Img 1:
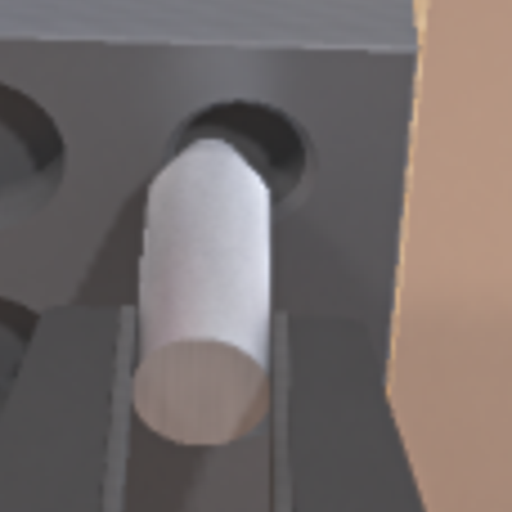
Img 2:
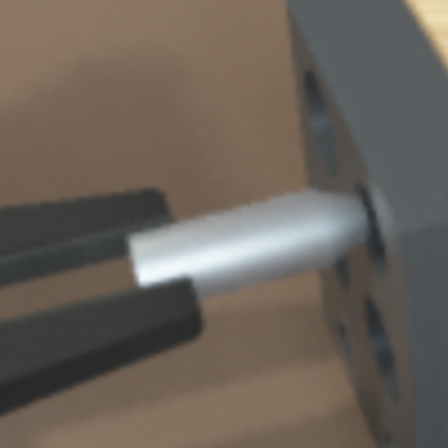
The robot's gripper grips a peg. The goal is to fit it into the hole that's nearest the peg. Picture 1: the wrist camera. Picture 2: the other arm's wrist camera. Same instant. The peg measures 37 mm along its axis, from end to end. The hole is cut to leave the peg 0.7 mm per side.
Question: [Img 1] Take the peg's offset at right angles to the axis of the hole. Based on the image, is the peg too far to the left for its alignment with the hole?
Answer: Yes
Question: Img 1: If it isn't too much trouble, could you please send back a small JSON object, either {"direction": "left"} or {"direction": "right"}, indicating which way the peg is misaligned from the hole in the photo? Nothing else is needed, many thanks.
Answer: {"direction": "left"}
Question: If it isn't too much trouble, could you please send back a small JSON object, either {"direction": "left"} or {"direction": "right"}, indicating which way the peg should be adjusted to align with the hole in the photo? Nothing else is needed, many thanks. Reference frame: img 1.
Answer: {"direction": "right"}
